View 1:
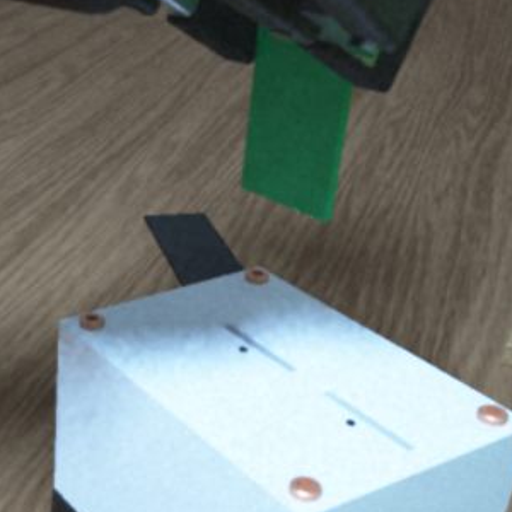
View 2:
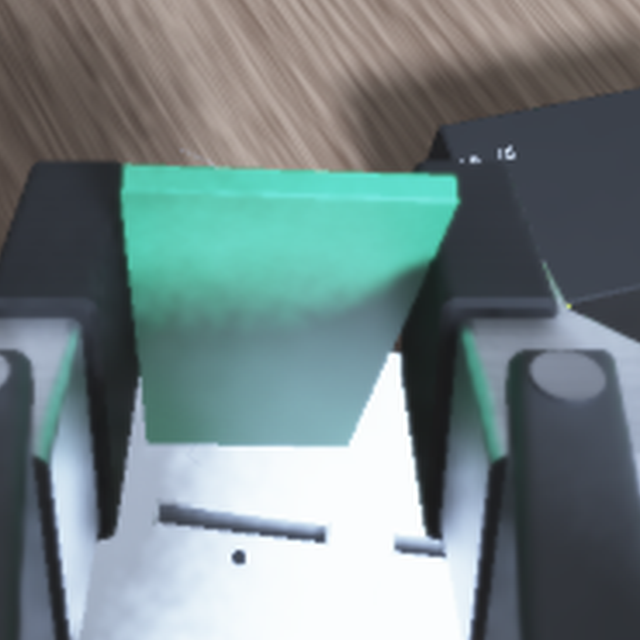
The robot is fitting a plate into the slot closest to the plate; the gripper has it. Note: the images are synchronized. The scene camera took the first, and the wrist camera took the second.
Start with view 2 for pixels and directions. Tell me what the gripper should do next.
Turn the plate 6° clockwise, as seen from its back end. Move the plate 1 mm to the right and 2 mm toward the bottom of the picture. Then guide it straight in.
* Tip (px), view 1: [284, 203]
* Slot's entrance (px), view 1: [259, 345]
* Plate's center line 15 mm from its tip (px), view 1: [293, 132]
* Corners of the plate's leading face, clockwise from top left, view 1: [240, 187], [247, 185], [331, 220], [323, 222]
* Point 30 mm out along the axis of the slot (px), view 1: [277, 219]
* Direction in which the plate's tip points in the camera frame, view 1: [0.01, 0.85, 0.53]
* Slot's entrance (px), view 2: [242, 522]
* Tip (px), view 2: [247, 437]
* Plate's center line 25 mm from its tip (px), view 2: [259, 365]
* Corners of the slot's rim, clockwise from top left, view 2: [159, 502], [328, 523], [326, 542], [157, 521]
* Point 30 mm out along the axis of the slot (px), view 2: [254, 464]
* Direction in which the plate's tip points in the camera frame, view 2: [-0.06, 0.54, 0.84]
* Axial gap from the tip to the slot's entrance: 33 mm
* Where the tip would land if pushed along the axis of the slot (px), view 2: [236, 505]
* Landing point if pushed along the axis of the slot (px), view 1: [263, 340]
